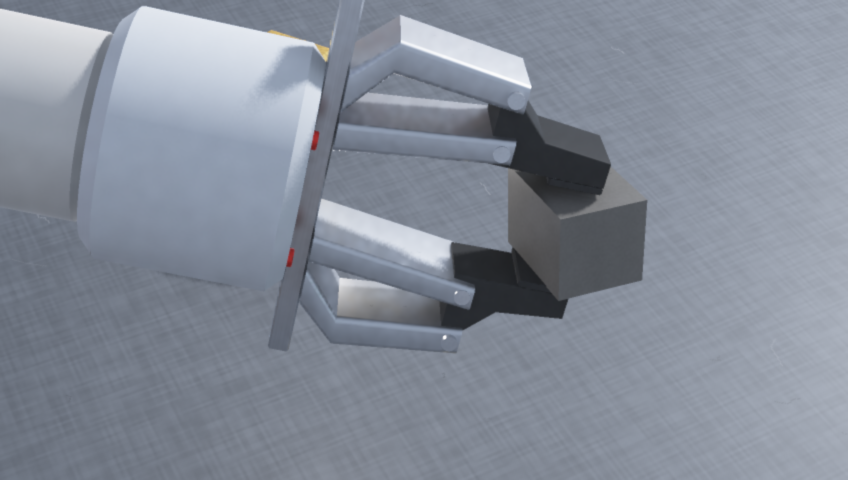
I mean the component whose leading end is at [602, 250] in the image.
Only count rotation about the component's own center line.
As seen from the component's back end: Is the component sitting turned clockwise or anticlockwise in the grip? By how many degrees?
16° clockwise
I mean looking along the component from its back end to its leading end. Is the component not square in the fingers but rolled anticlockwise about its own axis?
No
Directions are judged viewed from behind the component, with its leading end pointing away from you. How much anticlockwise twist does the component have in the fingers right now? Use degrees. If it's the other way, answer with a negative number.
-16
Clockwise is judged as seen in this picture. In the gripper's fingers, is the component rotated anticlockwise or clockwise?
Anticlockwise
